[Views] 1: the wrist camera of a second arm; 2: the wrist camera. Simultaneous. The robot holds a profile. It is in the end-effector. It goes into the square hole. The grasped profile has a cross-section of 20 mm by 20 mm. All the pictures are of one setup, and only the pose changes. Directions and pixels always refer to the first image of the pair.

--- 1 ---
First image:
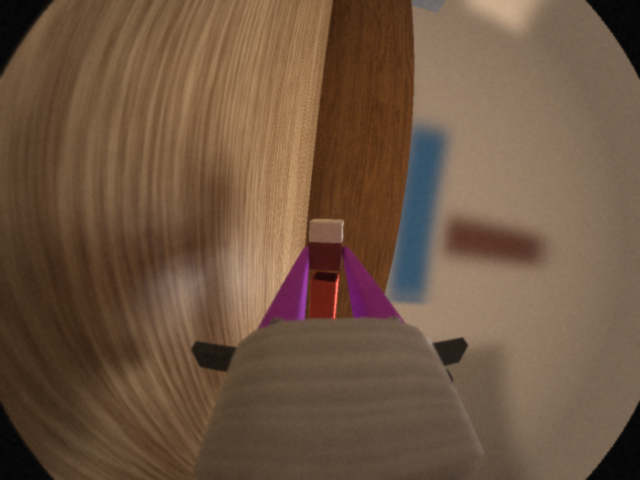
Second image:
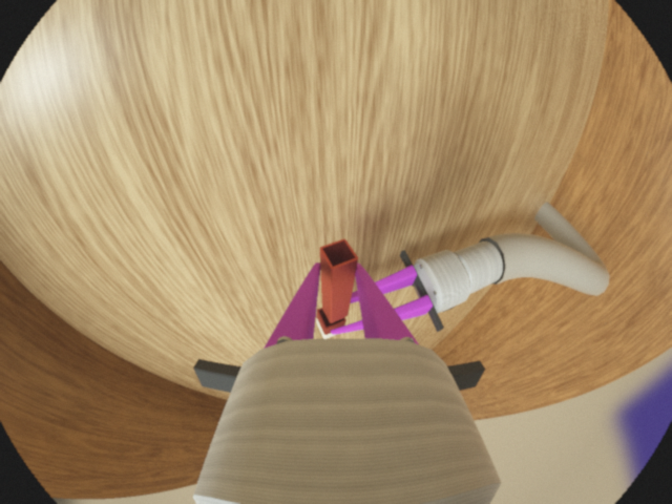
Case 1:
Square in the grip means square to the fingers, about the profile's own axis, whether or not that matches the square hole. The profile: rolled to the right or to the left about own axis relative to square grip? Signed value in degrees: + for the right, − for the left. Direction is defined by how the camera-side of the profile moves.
-27
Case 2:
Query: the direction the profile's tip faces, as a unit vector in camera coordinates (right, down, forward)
[0.05, -0.97, -0.24]

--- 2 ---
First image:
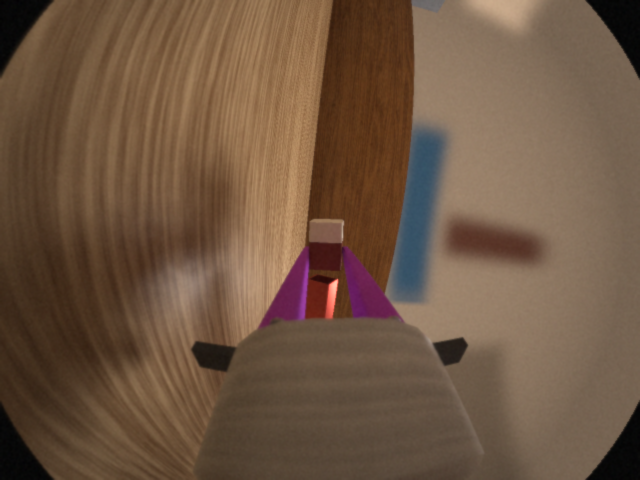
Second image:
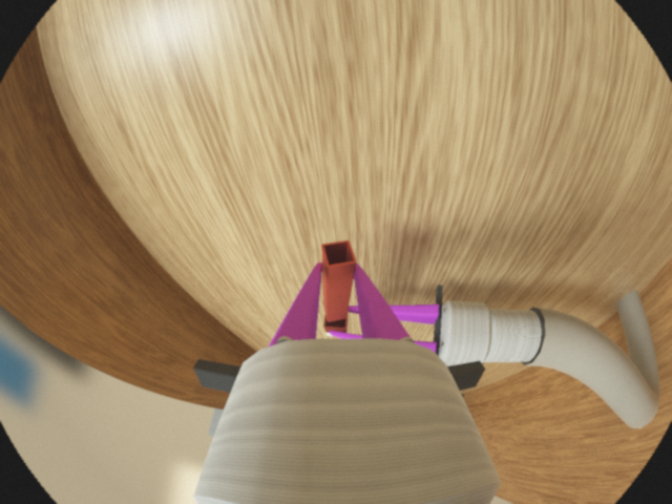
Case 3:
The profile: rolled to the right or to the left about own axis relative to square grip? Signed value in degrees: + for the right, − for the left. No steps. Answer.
-13
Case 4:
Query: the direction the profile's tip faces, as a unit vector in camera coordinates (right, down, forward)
[0.11, -0.98, -0.13]

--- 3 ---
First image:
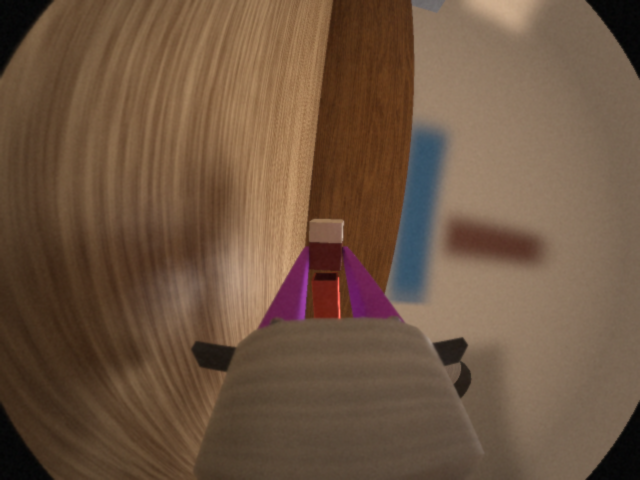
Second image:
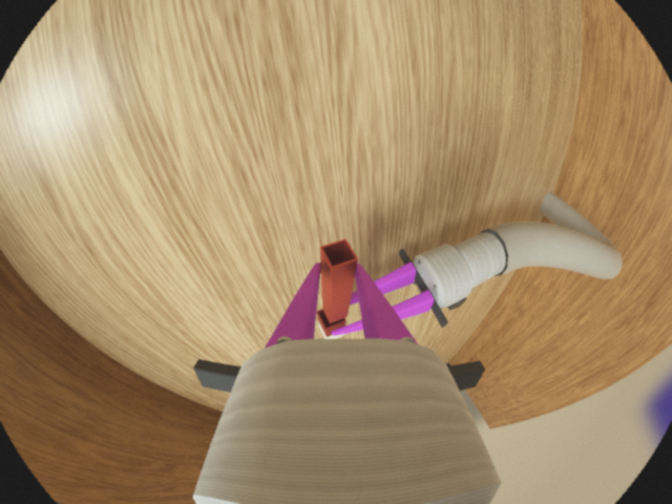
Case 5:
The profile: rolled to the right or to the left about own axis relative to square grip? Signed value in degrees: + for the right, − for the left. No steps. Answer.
-24
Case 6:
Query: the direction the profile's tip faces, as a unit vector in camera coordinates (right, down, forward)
[-0.06, -0.98, -0.17]

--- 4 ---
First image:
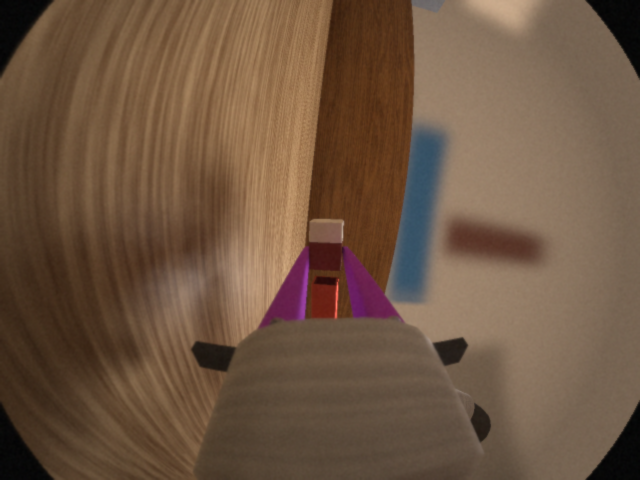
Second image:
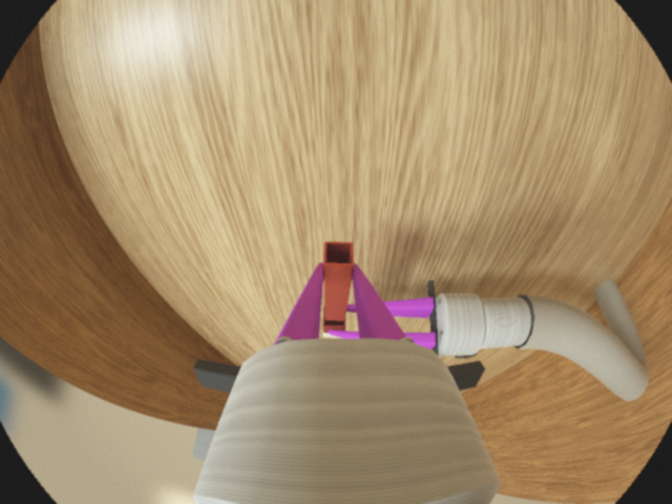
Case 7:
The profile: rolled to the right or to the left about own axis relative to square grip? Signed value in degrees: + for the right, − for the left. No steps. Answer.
0
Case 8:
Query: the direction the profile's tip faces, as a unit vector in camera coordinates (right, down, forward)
[0.02, -0.98, -0.19]
